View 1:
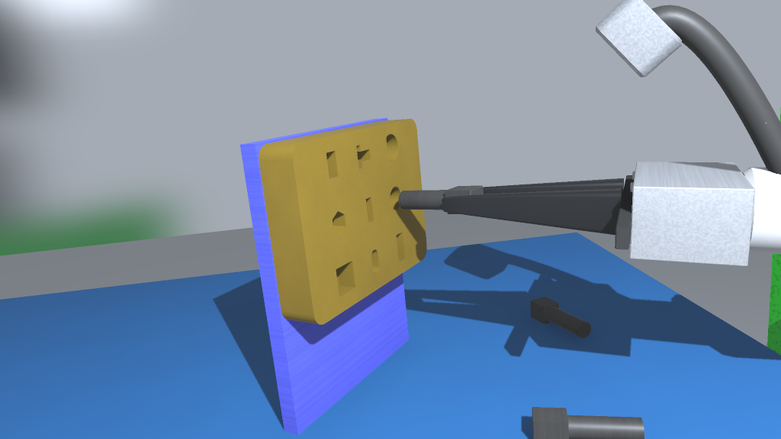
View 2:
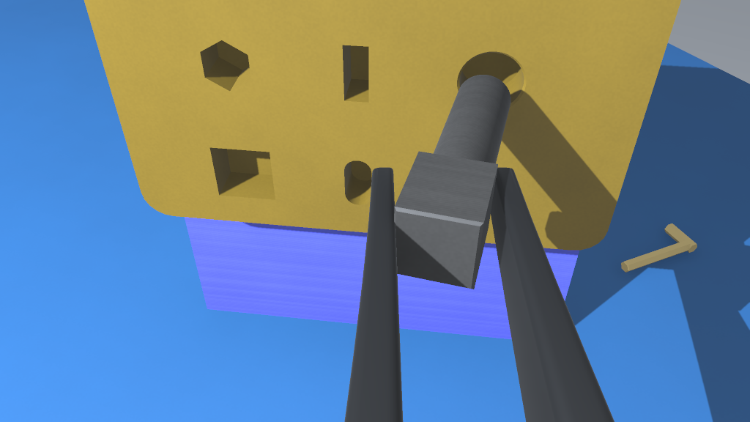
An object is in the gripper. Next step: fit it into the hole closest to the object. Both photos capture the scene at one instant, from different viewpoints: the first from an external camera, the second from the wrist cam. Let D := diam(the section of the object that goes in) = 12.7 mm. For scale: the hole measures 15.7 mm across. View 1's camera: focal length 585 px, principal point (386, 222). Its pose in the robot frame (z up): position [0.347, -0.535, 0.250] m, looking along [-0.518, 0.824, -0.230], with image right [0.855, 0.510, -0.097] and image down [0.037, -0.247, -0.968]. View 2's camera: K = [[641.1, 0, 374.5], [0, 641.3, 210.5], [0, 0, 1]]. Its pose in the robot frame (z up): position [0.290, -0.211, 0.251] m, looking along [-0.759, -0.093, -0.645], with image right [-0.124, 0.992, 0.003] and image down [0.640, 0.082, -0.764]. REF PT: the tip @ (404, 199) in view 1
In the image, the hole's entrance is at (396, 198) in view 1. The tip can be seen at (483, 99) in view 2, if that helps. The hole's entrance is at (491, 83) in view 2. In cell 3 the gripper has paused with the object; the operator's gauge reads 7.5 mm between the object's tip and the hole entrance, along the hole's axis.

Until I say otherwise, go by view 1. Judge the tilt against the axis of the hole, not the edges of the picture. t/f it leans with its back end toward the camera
true

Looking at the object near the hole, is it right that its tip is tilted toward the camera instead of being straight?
No

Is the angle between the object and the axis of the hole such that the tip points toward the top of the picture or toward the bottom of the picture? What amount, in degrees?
Down, 1 degree

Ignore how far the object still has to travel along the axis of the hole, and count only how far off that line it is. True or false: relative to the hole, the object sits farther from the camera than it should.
False

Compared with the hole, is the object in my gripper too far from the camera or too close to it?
It's too close to the camera.
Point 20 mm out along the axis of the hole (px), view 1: (422, 199)
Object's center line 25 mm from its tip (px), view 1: (434, 199)
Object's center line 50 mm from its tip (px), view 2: (443, 224)
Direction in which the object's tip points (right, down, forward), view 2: [0.27, -0.58, 0.77]
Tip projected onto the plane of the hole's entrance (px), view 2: (483, 84)
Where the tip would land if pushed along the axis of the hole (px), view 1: (394, 199)

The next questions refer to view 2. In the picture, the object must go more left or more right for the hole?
More right

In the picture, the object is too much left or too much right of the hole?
Too much left

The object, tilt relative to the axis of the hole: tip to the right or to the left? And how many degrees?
Right, 8 degrees
